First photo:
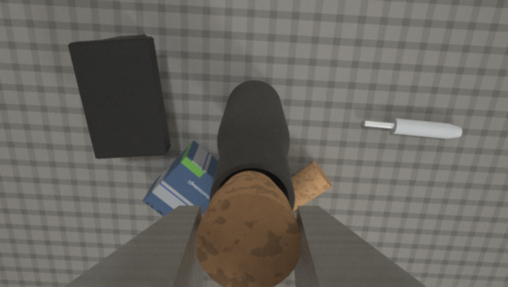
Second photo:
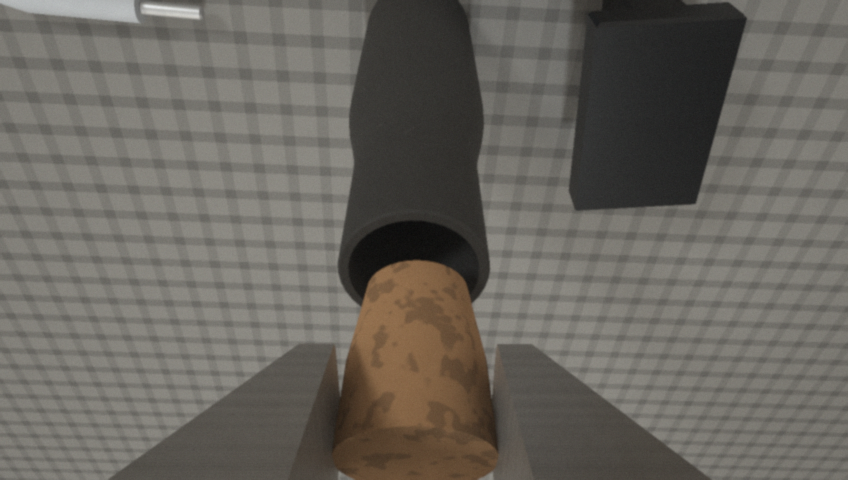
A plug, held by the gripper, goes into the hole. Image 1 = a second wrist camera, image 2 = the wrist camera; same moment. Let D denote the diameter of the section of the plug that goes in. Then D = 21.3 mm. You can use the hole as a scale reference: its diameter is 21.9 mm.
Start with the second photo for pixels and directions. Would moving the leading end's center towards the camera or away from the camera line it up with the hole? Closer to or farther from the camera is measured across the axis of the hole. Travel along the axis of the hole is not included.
towards
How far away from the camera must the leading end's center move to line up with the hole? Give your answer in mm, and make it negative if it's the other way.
-2
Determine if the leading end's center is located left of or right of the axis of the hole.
right
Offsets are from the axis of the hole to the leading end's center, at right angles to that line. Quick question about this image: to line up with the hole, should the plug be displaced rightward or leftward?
It should be displaced leftward.
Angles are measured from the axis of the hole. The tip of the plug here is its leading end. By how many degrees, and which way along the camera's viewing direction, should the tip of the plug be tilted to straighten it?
10° away from the camera
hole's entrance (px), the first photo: (252, 201)
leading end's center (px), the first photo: (250, 198)
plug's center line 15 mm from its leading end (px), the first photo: (249, 219)
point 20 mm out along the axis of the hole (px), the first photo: (251, 242)
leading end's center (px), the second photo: (417, 292)
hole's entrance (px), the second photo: (413, 272)
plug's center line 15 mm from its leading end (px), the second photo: (416, 373)
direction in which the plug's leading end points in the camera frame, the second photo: [0.00, -0.75, 0.66]
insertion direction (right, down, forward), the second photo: [0.00, -0.63, 0.78]
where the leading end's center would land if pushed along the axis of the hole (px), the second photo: (417, 282)
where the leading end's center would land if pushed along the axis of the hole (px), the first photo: (250, 194)
